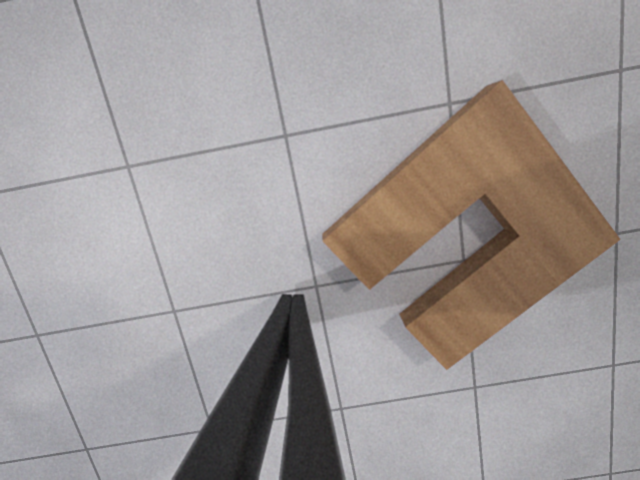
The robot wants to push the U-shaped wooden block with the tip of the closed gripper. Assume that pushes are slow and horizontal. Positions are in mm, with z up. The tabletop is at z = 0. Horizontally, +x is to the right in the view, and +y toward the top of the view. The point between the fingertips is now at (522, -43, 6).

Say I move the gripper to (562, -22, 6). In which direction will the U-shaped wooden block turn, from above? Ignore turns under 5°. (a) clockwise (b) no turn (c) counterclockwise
b
